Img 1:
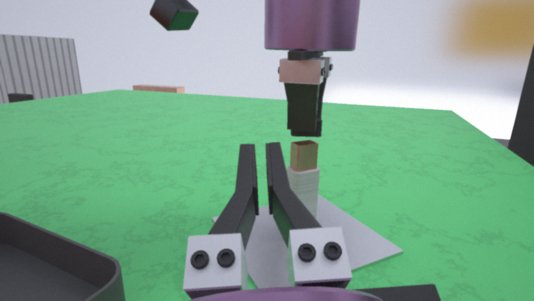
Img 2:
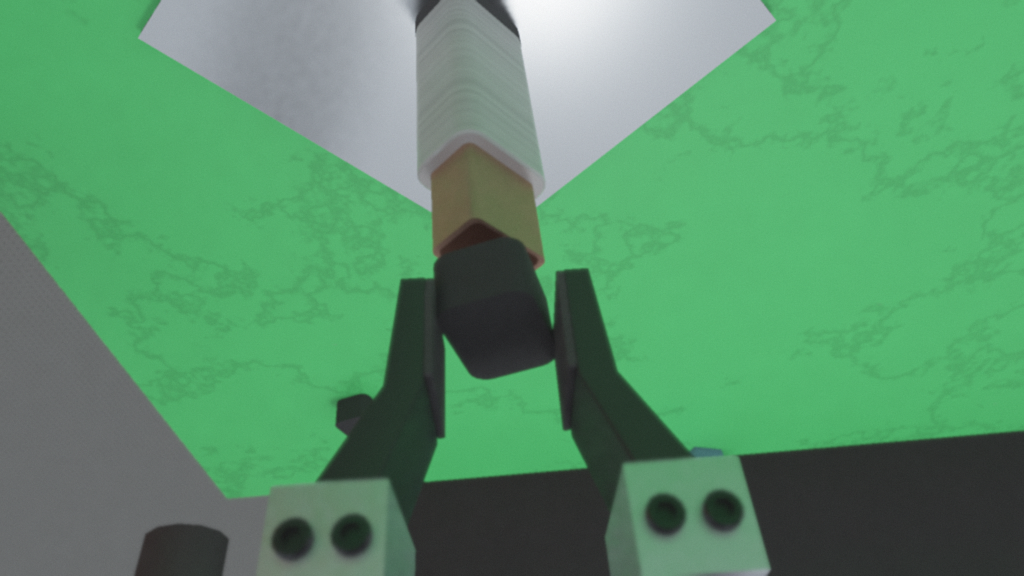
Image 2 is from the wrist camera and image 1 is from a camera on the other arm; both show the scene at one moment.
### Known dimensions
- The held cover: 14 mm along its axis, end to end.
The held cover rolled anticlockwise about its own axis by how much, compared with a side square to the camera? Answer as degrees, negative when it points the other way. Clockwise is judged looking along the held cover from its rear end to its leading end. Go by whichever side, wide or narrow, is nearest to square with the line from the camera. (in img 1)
5
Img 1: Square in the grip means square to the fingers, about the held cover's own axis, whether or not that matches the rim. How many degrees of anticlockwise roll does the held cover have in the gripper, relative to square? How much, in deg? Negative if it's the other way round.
15
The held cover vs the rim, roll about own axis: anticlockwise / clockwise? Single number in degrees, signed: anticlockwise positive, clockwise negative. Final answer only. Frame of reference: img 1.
-29
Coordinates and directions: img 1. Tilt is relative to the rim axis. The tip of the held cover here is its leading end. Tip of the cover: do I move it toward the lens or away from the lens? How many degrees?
Away from the lens, 2°
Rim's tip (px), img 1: (304, 142)
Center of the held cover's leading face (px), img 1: (305, 134)
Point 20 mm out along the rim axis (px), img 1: (305, 120)
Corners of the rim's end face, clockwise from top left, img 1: (289, 142), (310, 139), (319, 143), (298, 146)
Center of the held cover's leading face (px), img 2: (492, 285)
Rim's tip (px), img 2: (489, 256)
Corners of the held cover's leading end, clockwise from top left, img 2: (426, 257), (519, 230), (551, 309), (470, 331)
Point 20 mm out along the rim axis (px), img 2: (497, 332)
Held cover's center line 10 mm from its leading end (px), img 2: (497, 323)
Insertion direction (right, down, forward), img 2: [-0.09, -0.77, 0.63]
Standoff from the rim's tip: 7 mm
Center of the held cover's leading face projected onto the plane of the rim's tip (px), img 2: (490, 258)
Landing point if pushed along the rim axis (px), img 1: (305, 142)
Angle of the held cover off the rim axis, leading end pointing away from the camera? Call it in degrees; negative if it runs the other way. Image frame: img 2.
0
